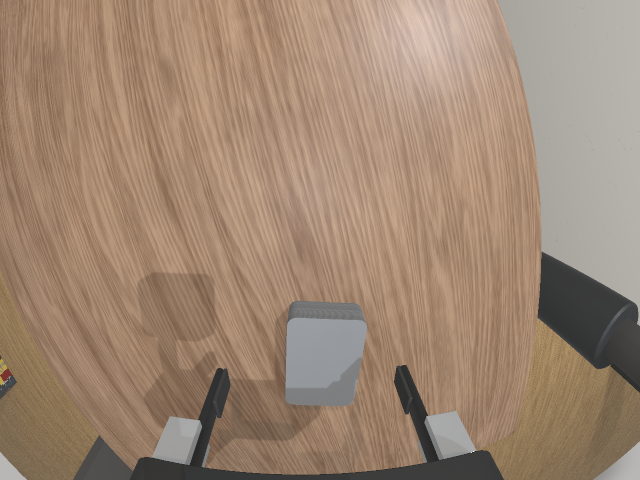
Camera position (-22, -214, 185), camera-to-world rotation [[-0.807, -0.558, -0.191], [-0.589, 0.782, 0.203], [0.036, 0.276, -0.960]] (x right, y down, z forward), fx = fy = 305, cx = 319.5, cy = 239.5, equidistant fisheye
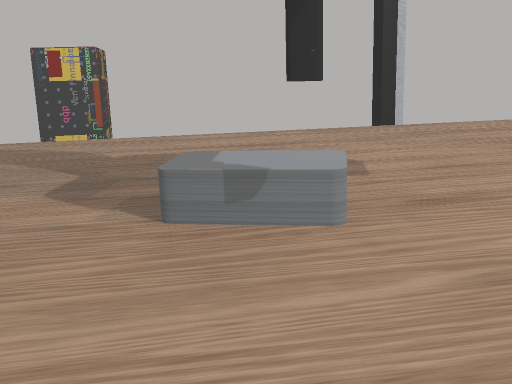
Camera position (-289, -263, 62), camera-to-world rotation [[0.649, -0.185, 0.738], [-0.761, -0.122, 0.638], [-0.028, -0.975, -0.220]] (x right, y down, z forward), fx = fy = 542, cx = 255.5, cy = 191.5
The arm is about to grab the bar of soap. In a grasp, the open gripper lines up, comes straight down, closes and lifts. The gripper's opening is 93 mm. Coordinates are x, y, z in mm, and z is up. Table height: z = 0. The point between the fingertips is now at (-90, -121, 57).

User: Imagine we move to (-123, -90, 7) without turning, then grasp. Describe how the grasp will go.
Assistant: It's held firmly, and lifts cleanly.

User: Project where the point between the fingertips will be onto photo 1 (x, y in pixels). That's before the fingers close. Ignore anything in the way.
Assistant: (323, 376)

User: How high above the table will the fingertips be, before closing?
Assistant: 7 mm

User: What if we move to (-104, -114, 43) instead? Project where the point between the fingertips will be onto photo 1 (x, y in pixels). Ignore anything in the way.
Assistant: (323, 379)

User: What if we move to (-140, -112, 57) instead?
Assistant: (369, 417)
